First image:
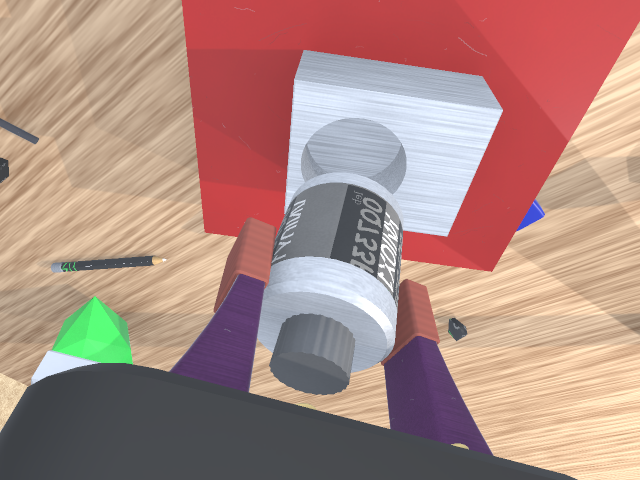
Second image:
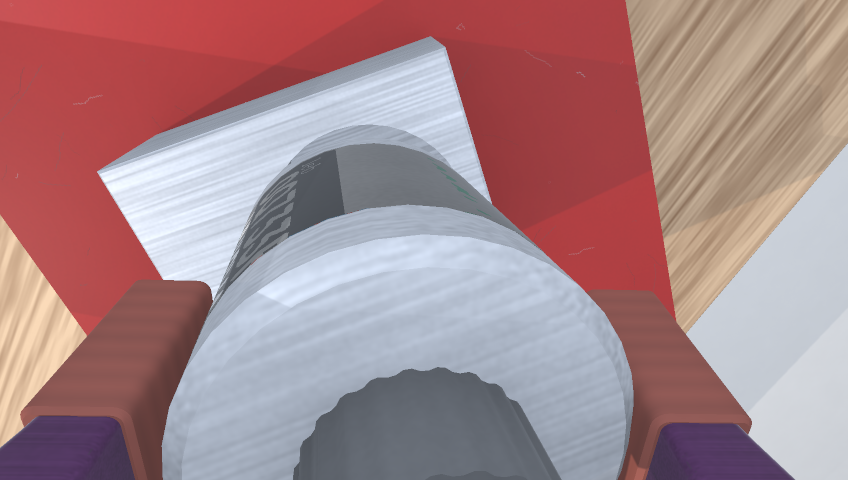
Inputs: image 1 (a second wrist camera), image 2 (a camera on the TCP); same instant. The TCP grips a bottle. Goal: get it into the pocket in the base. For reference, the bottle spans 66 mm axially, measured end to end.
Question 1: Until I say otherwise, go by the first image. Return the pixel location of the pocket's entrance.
(353, 167)
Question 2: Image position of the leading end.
(345, 217)
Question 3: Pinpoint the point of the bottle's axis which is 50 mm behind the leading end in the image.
(320, 325)
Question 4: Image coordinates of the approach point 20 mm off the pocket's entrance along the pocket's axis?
(352, 194)
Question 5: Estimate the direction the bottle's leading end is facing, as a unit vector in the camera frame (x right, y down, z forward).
[0.20, -0.67, 0.71]
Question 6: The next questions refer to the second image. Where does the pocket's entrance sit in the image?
(370, 221)
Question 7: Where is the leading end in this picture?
(369, 257)
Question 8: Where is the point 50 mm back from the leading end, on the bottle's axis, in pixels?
(411, 443)
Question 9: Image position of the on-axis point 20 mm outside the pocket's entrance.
(369, 258)
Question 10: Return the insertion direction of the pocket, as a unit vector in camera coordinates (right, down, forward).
[-0.08, -0.40, 0.91]
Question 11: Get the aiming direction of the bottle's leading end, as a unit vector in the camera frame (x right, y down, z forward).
[-0.18, -0.33, 0.93]
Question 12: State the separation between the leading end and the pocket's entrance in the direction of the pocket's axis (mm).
29 mm
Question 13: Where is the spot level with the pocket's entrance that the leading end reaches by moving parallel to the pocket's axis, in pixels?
(371, 202)
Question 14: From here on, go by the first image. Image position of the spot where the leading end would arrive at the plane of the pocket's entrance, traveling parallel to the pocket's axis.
(347, 175)
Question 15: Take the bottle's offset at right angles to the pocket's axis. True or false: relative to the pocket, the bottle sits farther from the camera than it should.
True
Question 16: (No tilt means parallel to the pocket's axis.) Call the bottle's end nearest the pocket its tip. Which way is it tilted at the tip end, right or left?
right
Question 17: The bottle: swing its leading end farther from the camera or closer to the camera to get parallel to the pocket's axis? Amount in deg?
farther, 1.4°
